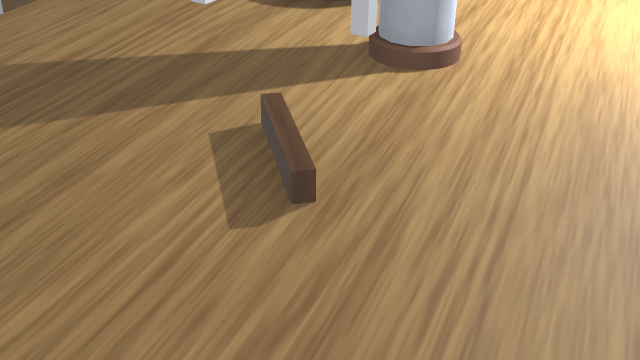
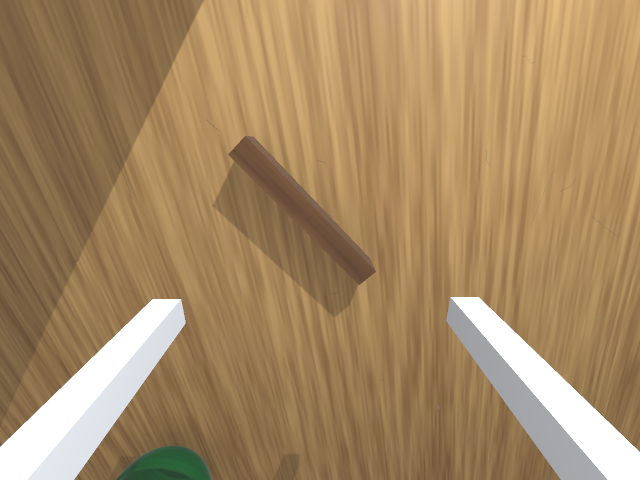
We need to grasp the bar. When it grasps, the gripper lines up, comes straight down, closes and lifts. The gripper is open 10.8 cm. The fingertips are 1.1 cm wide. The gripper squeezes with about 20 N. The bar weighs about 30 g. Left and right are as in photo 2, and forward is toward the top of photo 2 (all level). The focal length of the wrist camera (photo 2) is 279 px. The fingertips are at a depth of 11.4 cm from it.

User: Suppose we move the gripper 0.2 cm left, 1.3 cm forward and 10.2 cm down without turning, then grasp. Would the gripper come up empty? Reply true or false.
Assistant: false

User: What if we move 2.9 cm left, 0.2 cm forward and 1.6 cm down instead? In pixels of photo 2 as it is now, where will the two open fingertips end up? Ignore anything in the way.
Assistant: (135, 287) and (371, 286)

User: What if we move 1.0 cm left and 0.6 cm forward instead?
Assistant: (156, 297) and (425, 296)
